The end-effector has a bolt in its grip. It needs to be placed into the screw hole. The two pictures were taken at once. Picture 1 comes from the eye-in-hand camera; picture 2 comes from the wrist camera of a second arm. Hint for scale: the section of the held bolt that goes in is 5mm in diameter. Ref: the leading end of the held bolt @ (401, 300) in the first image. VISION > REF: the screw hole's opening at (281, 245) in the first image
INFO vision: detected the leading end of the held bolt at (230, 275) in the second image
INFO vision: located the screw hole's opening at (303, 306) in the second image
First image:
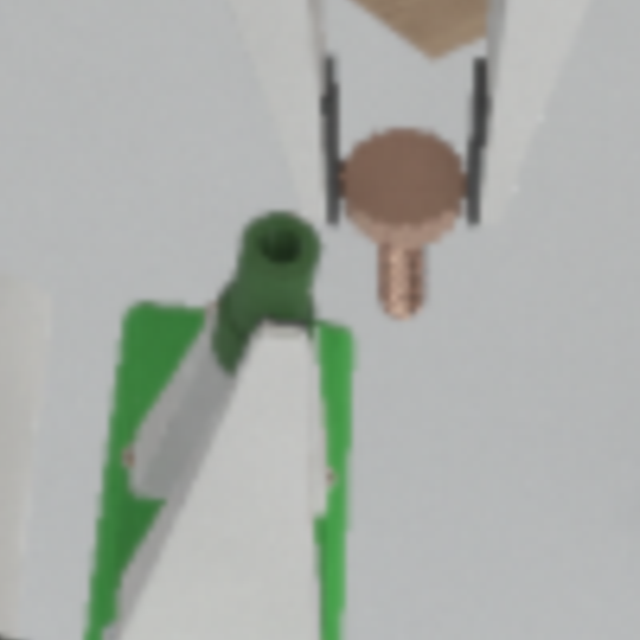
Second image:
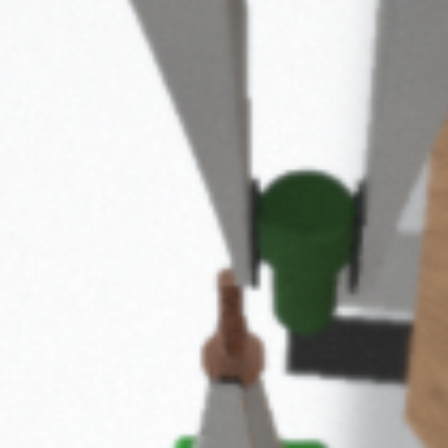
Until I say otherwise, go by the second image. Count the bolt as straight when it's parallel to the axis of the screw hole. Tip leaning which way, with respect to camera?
Away from the camera.
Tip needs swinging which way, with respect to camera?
Toward the camera.
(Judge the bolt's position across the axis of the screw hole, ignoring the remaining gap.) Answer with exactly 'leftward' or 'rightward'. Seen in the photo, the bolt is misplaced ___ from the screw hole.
leftward
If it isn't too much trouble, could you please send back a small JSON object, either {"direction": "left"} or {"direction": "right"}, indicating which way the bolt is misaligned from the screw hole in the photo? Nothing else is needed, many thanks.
{"direction": "left"}
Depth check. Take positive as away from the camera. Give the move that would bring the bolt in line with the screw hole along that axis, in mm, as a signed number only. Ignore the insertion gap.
-13.2
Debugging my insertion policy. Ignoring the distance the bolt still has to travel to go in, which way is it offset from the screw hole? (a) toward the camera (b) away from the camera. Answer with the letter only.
b
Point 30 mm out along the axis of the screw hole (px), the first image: (318, 79)
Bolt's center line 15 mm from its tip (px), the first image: (403, 220)
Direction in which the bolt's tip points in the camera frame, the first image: [0.04, 0.48, 0.88]
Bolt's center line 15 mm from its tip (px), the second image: (232, 337)
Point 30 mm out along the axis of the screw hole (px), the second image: (300, 402)
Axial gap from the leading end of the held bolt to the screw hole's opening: 10.1 mm
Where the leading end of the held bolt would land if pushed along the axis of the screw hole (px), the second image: (227, 237)
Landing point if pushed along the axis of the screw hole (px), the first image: (384, 347)
